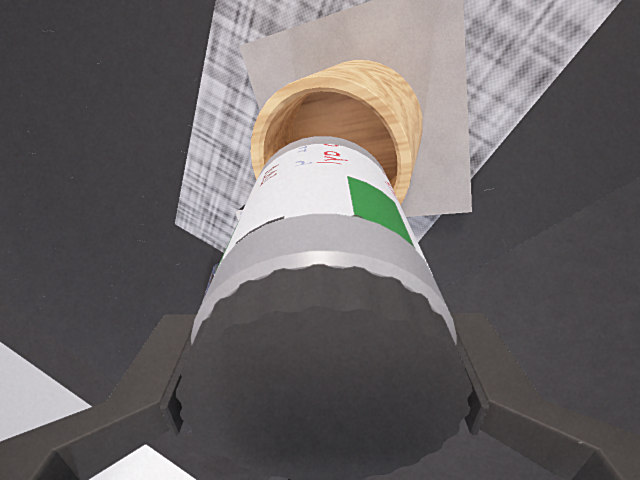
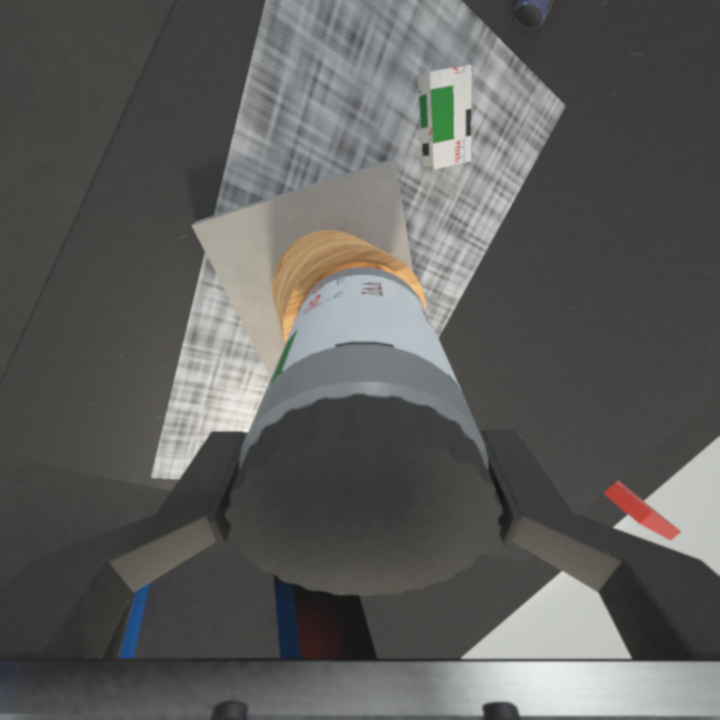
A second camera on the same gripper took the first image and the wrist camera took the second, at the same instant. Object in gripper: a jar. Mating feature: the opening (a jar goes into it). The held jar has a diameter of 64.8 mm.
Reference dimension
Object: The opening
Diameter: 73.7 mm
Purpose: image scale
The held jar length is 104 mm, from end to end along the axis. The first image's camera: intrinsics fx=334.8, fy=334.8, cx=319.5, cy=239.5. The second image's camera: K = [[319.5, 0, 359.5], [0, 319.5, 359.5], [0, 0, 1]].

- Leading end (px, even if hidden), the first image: (322, 203)
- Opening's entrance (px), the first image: (325, 167)
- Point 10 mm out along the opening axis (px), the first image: (319, 174)
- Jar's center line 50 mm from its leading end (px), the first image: (322, 264)
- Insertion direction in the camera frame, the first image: [0.32, -0.52, 0.79]
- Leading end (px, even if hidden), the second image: (362, 330)
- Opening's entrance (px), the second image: (359, 327)
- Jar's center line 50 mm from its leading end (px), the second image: (362, 389)
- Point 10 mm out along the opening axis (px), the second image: (364, 334)
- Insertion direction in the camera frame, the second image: [-0.31, -0.47, 0.83]
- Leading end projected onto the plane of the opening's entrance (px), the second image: (349, 314)
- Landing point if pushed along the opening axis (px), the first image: (335, 184)

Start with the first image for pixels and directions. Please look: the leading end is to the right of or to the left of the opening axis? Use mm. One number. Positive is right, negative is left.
+6

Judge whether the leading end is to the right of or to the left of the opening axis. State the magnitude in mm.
Right, 6 mm

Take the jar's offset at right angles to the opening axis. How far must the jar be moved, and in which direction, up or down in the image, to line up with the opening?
9 mm up

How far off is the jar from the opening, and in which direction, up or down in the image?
9 mm down

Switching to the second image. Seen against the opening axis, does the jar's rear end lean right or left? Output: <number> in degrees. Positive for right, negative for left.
-18
